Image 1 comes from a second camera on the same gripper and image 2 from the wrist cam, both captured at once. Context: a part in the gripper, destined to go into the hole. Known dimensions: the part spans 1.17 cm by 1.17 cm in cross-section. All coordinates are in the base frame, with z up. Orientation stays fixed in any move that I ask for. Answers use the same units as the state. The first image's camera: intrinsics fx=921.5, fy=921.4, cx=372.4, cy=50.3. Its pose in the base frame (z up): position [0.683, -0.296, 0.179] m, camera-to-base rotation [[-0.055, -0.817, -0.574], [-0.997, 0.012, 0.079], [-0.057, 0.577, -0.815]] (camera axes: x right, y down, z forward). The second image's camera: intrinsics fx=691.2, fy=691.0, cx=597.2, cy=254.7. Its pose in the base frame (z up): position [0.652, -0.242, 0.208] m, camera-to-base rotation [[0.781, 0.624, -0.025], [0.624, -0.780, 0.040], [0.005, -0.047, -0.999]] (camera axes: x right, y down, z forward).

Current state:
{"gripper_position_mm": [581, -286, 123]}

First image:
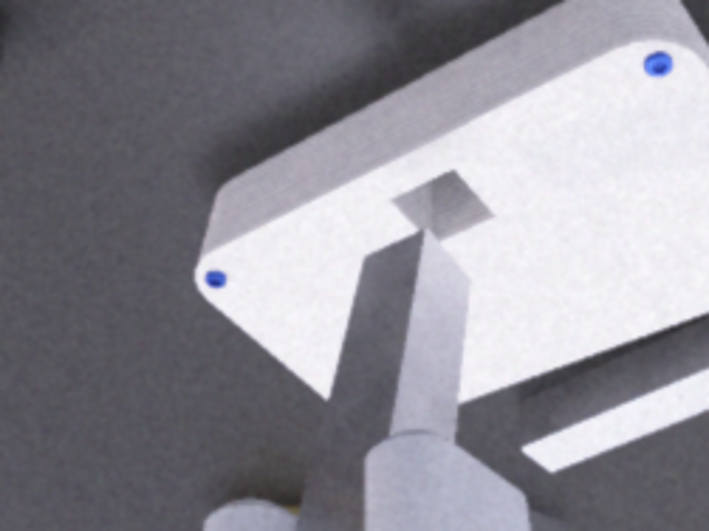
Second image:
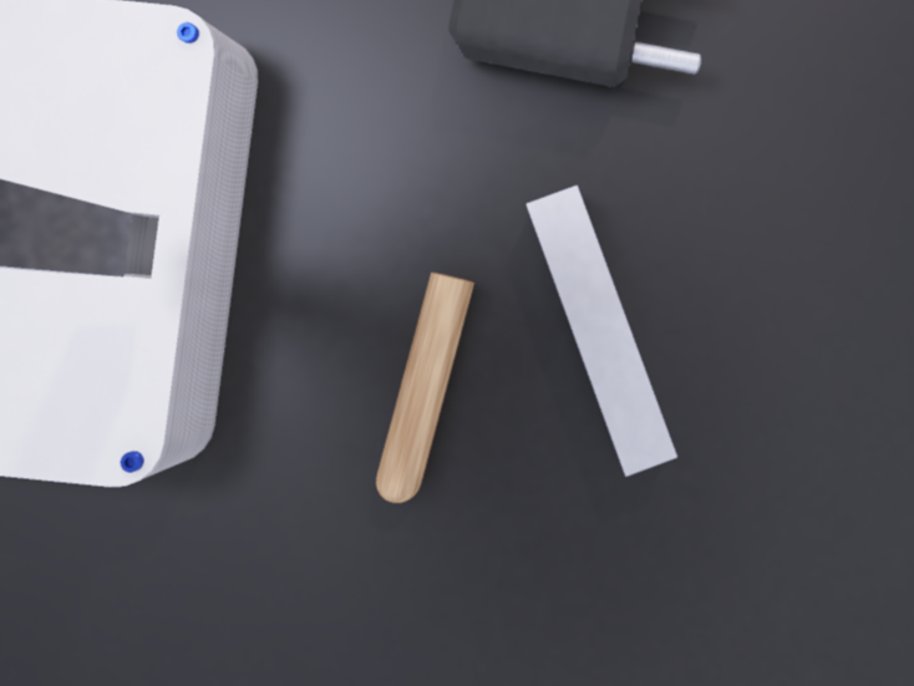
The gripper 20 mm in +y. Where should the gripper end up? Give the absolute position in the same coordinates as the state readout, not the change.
[581, -266, 123]
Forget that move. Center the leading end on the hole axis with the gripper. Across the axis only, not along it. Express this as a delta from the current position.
[-6, -4, 0]
